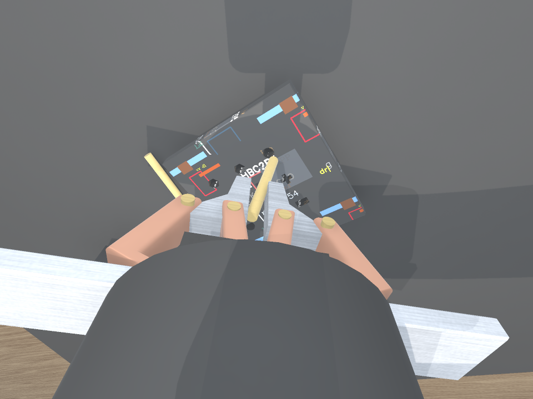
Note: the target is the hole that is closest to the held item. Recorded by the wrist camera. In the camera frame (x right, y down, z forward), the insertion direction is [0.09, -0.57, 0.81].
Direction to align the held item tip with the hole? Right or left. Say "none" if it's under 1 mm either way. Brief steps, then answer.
Tip at (273, 160), hole at (268, 153)
Gap along the axis ≈ 9.5 mm
Pushed straight in, it lands at (274, 151)
Its miss has a component of 5.9 px right
Scale that way ≈ 1.98 px/mm
Offset = 5.9 / 1.98 = 3.0 mm
Final answer: left
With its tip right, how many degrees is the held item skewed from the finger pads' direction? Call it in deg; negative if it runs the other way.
11
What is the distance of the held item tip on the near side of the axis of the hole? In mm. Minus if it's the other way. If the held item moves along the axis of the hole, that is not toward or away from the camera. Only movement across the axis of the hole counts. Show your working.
Tip at (273, 160), hole at (268, 153)
Gap along the axis ≈ 9.5 mm
Pushed straight in, it lands at (274, 151)
Its miss has a component of 2.6 px to the near side
Scale that way ≈ 1.8 px/mm
Offset = 2.6 / 1.8 = 1.4 mm
Final answer: 1.4
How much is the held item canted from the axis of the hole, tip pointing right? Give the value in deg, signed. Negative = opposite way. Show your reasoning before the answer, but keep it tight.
Tip at (273, 160)
30 mm back along its center line: (260, 194)
If it were straight, that would be at (269, 195)
The difference has a component of 9.1 px left
At about 2.53 px/mm, that's 9.1 / 2.53 = 3.6 mm
Its tail end leans asin(3.6 / 30) = 7° that way, so its tip points right
Final answer: 7
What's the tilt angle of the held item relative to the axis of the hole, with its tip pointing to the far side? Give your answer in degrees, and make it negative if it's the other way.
0
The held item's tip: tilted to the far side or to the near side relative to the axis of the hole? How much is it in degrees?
0°
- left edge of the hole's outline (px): (262, 152)
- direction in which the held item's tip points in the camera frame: [0.21, -0.55, 0.81]
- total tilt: 7°
